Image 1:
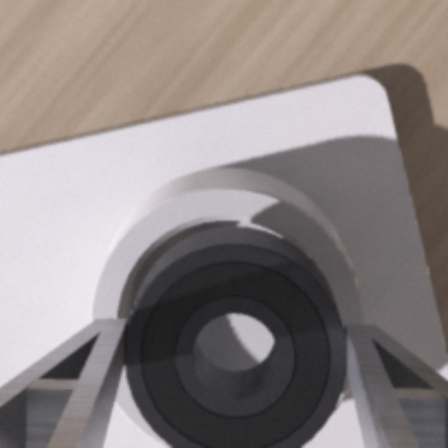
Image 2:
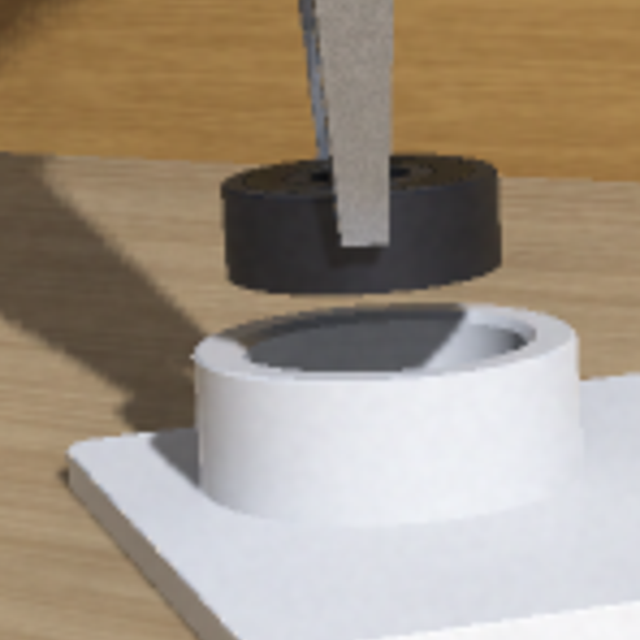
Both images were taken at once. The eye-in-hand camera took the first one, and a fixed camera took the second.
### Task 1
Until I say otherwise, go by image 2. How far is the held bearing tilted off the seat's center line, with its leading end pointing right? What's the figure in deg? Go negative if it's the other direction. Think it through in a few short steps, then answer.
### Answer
Leading end at x=364, y=268
10 mm back along its center line: x=359, y=175
If it were straight, that would be at x=359, y=174
The difference has a component of 0.5 px left
At about 9.49 px/mm, that's 0.5 / 9.49 = 0.1 mm
Its rear end leans asin(0.1 / 10) = 1° that way, so its leading end points right
=> 1
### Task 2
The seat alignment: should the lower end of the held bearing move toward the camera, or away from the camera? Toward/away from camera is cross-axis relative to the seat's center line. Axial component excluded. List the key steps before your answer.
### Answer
Image 2: leading end at x=364, y=268, seat at x=384, y=339
Image 1: leading end at x=235, y=331, seat at x=226, y=325
Let g be the gap along the axis, d the offset away from image 2's camera, and s the offset to the right in image 2
s ≈ -1.8 mm
In image 2 it looks 7.6 mm out along the axis: 0.98 g + 0.2 d = 7.6
In image 1 it looks 1.2 mm across the axis (right is positive): 1.0 d - 0.06 s = 1.2
Solving: g = 7.5 mm, d = 1.1 mm
=> Toward
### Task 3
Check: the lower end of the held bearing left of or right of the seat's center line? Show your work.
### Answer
Leading end at x=364, y=268, seat at x=384, y=339
Gap along the axis ≈ 7.5 mm
Pushed straight in, it lands at x=368, y=338
Its miss has a component of 16.5 px left
Scale that way ≈ 9.43 px/mm
Offset = 16.5 / 9.43 = 1.7 mm
=> Left
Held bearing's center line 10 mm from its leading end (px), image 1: x=235, y=356
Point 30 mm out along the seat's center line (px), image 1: x=225, y=409
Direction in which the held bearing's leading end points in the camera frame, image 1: [0.04, 0.02, 1.00]
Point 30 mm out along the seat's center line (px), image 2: x=370, y=57
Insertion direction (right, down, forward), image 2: [0.05, 0.99, 0.15]
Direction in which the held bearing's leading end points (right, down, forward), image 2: [0.06, 0.99, 0.15]
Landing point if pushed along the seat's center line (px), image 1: x=235, y=313
